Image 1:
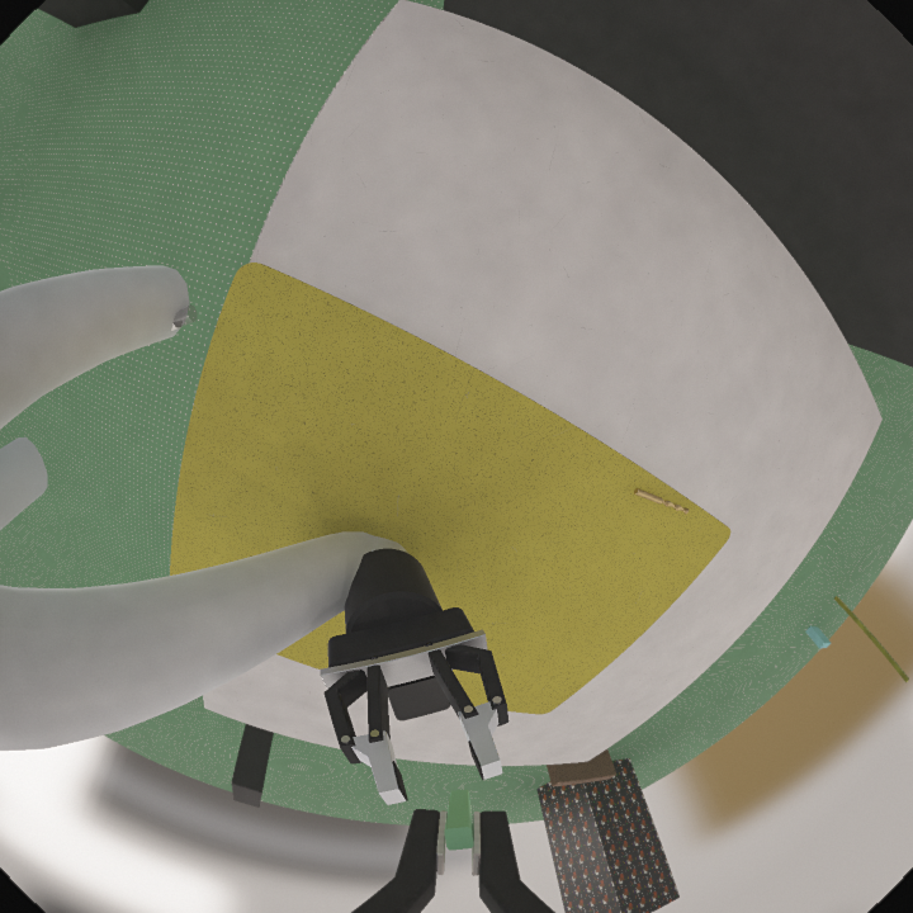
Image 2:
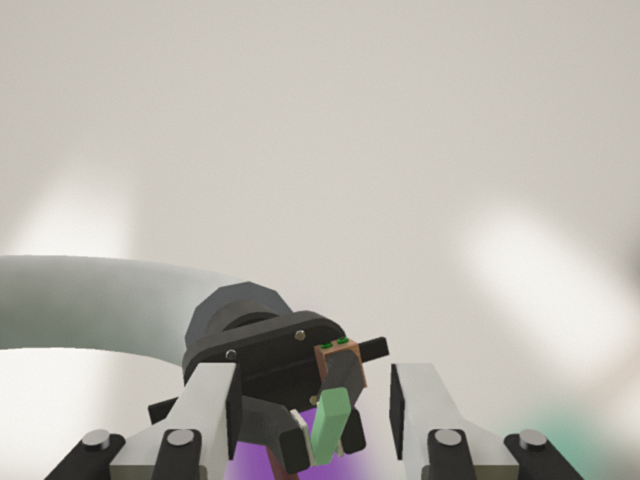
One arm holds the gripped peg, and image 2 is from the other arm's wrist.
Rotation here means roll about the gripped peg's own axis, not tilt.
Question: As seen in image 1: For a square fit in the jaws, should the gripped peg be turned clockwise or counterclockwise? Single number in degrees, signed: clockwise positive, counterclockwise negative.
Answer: 9
